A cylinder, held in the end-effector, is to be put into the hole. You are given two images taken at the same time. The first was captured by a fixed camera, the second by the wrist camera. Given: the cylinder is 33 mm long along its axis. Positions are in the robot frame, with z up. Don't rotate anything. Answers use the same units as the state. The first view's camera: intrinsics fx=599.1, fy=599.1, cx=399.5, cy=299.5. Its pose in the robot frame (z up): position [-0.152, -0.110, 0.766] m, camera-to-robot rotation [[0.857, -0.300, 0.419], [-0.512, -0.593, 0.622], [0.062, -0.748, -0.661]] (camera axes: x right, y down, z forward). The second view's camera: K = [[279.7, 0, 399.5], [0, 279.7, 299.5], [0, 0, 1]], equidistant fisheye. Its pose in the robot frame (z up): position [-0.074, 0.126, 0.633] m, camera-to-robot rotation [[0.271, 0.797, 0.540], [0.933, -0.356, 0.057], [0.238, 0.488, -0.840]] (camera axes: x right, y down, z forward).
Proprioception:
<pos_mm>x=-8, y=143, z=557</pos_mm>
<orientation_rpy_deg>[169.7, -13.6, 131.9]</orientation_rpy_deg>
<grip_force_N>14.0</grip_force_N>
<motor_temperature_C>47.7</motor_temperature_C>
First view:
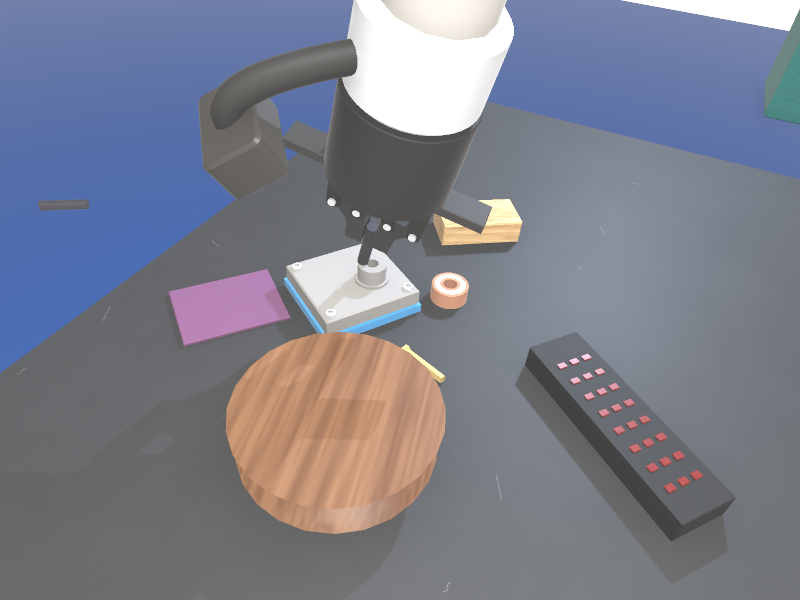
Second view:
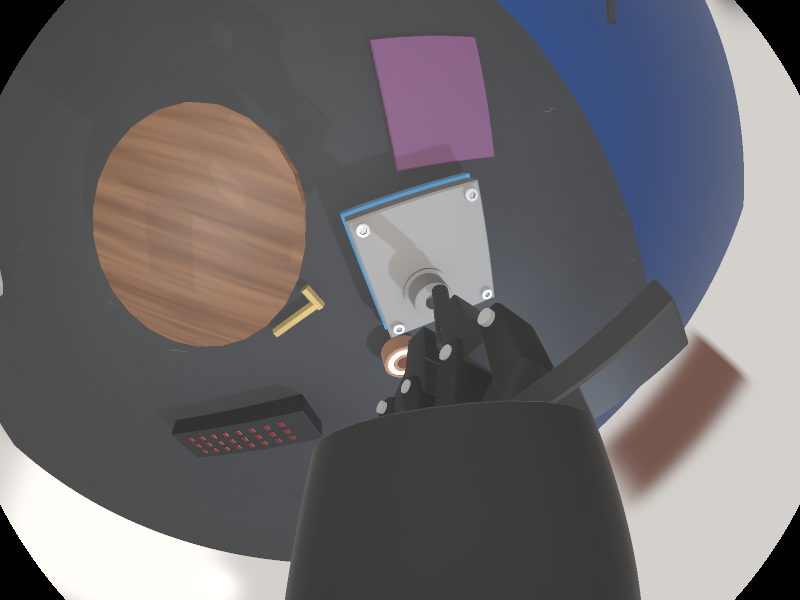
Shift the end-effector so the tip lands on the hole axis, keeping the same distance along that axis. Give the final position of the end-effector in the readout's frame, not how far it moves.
x=-3, y=140, z=557
